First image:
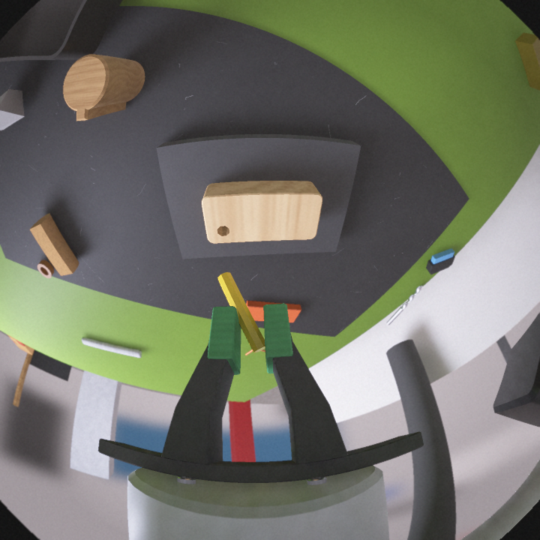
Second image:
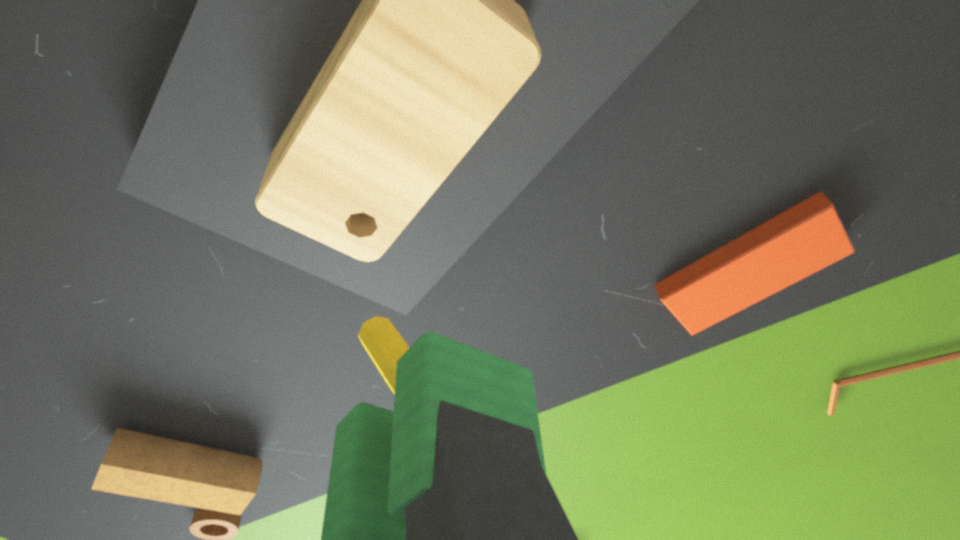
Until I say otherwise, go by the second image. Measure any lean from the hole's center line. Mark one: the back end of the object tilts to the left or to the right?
right

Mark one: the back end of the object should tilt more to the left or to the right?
left

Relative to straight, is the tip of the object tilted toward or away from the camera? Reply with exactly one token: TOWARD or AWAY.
AWAY

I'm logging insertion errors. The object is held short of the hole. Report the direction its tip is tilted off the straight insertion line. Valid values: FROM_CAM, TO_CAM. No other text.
FROM_CAM

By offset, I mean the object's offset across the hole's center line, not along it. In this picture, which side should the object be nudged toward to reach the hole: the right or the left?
It should be nudged toward the left.

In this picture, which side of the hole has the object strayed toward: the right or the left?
It has strayed toward the right.

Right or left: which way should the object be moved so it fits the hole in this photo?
left
